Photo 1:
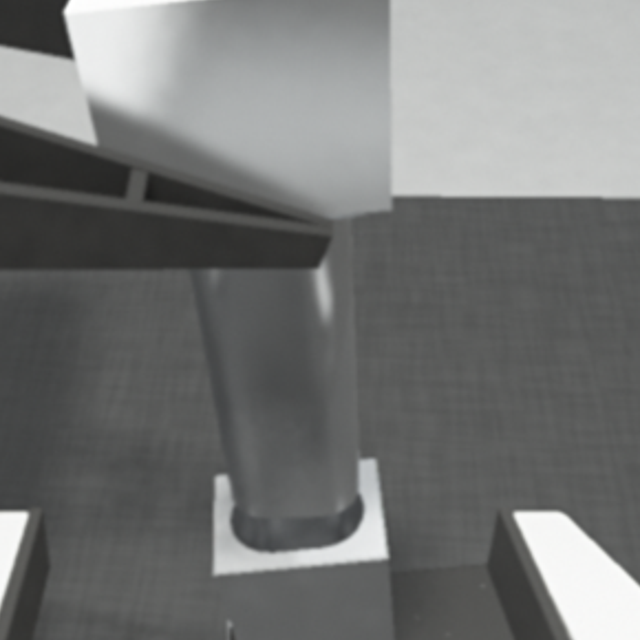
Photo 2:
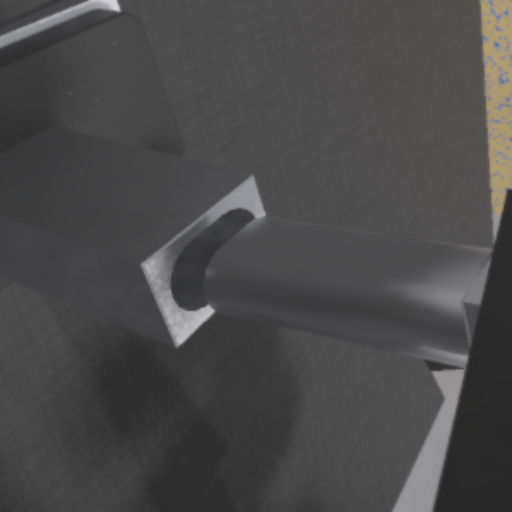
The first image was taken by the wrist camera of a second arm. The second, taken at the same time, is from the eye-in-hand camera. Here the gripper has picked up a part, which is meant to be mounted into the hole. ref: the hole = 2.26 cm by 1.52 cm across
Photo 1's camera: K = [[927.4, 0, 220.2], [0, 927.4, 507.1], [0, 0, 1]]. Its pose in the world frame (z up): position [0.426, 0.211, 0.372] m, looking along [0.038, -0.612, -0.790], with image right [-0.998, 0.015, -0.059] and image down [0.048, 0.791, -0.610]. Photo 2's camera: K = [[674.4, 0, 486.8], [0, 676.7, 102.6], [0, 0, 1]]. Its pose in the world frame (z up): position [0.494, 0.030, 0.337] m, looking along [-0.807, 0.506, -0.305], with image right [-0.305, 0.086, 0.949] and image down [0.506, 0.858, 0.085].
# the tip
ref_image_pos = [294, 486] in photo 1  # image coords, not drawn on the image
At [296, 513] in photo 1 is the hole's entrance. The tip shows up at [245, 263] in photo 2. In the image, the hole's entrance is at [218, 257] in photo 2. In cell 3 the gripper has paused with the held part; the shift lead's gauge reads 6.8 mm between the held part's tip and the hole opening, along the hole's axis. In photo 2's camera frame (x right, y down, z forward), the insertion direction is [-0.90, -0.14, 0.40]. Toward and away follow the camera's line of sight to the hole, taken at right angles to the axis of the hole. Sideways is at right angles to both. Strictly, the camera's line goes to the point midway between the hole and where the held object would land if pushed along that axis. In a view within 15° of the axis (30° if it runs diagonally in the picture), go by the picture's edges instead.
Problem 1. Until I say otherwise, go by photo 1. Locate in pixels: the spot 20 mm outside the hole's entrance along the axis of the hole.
[280, 433]

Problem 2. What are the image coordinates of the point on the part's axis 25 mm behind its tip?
[281, 363]

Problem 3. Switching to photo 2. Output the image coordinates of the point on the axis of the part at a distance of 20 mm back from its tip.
[331, 278]

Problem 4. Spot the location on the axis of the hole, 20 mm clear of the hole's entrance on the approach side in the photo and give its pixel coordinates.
[299, 283]

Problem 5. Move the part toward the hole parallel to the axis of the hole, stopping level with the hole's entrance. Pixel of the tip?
[219, 255]

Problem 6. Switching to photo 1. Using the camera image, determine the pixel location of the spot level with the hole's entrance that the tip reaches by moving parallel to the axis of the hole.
[299, 511]

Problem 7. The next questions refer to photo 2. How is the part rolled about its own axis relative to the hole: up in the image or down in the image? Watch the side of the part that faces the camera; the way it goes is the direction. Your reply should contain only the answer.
Up

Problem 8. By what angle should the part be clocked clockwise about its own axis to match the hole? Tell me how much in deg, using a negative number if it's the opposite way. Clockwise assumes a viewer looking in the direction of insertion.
-3

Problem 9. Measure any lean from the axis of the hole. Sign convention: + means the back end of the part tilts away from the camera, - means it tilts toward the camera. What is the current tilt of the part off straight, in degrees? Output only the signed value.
-3

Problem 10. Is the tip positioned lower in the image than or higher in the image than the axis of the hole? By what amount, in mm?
Higher, 0.6 mm

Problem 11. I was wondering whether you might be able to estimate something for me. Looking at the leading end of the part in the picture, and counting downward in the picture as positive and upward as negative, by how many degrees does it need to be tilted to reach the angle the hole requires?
-5°

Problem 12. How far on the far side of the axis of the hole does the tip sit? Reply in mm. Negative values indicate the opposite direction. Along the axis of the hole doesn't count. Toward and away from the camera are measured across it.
0.0

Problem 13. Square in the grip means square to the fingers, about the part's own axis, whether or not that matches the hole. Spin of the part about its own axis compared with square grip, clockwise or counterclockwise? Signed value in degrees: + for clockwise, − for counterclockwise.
0

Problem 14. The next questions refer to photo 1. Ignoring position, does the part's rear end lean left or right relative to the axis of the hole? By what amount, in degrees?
Right, 3°

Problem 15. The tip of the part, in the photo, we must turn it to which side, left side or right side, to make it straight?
right
